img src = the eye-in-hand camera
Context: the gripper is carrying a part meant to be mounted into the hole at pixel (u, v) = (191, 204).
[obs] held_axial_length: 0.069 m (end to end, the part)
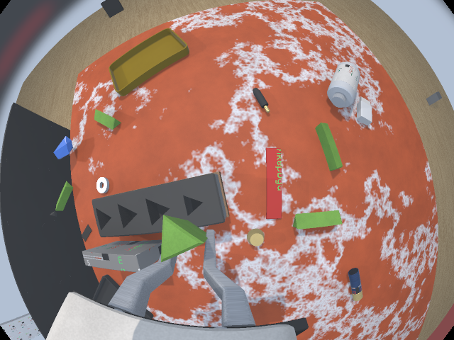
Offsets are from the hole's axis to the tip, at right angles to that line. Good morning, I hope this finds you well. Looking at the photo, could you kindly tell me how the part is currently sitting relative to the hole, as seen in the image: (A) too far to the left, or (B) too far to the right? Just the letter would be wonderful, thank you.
B
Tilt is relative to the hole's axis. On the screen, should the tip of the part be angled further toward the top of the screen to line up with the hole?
Yes
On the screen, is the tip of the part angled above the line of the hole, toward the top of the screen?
No
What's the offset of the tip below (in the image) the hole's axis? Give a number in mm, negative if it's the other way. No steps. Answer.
18
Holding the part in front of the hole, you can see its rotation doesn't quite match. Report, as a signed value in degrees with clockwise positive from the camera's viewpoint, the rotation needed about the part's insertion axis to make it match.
-14 degrees
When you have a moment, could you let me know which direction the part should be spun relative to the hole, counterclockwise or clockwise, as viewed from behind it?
Counterclockwise
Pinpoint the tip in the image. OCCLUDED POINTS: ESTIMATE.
(195, 233)
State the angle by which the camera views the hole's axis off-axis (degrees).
17
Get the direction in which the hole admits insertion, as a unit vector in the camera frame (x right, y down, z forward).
[0.04, 0.05, 1.00]
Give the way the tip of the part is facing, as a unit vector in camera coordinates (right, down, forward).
[-0.06, 0.32, 0.95]
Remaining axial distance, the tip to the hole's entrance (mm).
Hard to tell from this far: roughly 25 to 44 mm. A closer look would settle it.
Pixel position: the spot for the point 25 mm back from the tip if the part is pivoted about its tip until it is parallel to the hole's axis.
(187, 245)
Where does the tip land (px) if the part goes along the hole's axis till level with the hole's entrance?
(203, 222)
